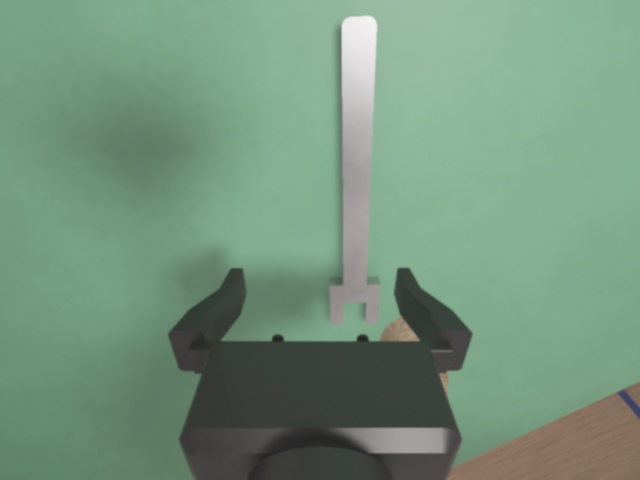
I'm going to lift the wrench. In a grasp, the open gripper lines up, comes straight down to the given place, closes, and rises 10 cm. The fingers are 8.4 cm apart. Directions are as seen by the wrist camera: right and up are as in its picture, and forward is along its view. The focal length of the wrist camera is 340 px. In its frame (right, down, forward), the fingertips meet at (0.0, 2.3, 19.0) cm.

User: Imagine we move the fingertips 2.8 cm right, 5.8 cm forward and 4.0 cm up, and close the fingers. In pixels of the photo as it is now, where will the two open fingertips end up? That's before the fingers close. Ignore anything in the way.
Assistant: (301, 217) and (416, 217)

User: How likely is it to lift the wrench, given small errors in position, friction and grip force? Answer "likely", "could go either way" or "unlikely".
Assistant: could go either way
